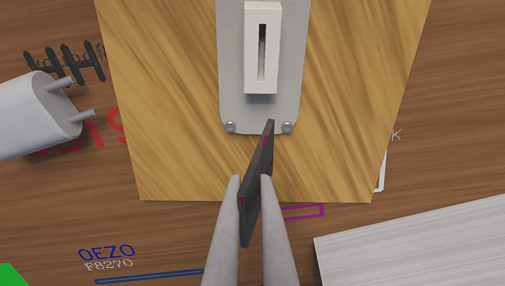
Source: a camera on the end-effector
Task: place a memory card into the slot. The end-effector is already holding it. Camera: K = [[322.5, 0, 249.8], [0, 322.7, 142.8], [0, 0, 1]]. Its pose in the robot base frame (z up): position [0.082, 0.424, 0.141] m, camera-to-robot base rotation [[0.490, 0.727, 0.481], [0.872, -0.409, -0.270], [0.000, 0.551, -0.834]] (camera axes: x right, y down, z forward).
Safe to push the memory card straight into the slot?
Not yet. Tilt the memory card's rear end 17 deg right and 7 deg toward the camera, pivoting on its leading end. Shift the memory card 17 mm toward the camera. Then slide it straight in.
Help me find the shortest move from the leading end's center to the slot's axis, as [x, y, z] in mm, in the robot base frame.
[-15.6, 6.4, 0.0]
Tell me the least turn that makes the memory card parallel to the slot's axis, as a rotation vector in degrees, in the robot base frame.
[-19, 1, 0]
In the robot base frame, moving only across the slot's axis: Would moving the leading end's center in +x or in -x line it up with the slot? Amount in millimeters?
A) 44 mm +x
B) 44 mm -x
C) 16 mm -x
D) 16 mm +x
C
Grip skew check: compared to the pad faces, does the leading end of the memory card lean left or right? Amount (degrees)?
17 deg right
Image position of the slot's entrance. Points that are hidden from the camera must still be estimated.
(261, 54)
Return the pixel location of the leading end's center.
(270, 146)
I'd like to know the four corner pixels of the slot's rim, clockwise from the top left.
(259, 24), (266, 24), (263, 81), (257, 81)
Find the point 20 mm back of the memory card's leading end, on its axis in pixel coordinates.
(254, 190)
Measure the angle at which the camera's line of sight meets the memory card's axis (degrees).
44
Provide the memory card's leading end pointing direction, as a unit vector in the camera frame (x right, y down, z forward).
[0.28, -0.64, 0.71]
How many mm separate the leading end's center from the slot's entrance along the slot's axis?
46 mm
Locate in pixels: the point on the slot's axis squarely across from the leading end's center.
(266, 101)
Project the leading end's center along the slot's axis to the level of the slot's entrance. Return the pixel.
(265, 90)
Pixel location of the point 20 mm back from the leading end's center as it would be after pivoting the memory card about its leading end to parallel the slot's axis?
(274, 185)
